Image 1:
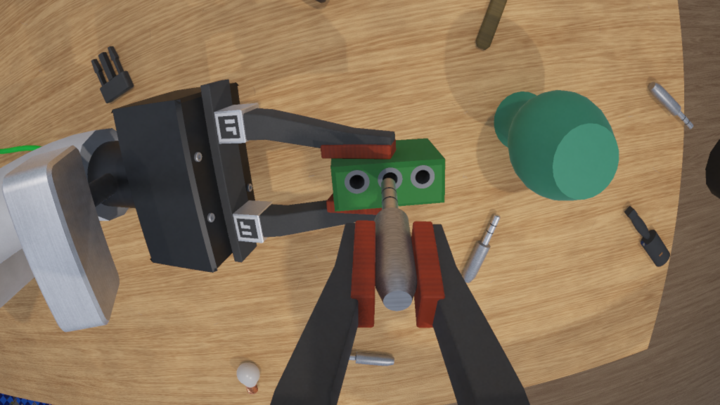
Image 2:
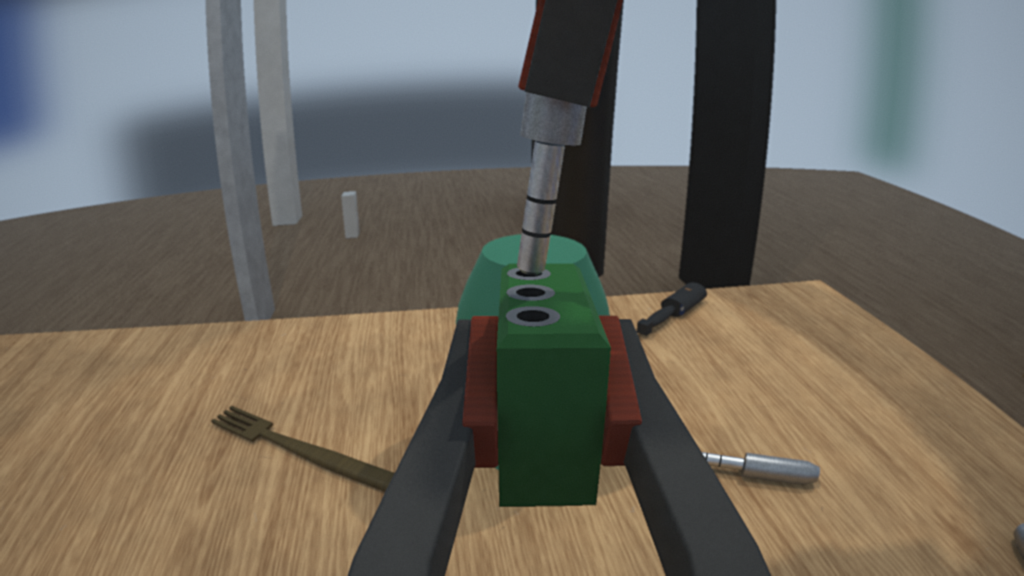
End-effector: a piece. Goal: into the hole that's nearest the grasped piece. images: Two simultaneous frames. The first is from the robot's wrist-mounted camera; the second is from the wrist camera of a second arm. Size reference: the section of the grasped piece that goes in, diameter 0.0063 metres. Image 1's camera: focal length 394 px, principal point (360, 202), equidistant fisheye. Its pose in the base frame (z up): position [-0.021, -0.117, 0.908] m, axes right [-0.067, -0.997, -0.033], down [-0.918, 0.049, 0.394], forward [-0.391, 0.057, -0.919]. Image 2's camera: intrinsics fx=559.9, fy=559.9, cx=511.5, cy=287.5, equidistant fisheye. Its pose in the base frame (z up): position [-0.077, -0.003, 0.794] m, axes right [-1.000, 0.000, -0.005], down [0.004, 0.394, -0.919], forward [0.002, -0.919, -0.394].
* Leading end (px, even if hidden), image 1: (388, 183)
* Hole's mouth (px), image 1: (390, 179)
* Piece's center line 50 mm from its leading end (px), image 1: (394, 256)
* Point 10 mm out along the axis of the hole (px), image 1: (392, 187)
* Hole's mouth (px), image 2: (530, 292)
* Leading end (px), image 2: (530, 271)
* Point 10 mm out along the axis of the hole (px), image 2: (531, 250)
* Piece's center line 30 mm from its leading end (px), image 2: (550, 139)
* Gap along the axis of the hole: 5.6 mm
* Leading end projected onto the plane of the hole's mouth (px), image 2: (530, 294)
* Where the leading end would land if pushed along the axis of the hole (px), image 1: (386, 179)
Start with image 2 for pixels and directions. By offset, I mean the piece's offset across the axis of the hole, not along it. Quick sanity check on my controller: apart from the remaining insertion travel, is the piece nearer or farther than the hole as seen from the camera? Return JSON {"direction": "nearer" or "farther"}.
{"direction": "nearer"}
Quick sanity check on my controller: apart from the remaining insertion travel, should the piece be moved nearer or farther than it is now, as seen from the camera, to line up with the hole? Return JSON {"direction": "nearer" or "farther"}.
{"direction": "farther"}
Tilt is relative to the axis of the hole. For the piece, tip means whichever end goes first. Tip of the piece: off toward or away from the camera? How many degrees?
Away, 4°
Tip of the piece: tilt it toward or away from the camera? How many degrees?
Toward, 4°
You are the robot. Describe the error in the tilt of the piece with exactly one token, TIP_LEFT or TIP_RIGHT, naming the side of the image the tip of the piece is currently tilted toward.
TIP_LEFT
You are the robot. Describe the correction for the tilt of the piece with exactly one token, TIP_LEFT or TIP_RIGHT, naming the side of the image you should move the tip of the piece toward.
TIP_RIGHT
